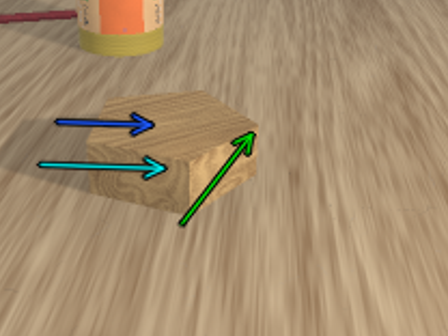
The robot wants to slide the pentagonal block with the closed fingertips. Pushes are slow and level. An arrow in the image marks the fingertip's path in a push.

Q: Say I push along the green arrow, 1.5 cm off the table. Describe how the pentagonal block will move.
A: It slides, and turns counterclockwise by about 55° (seen from above).
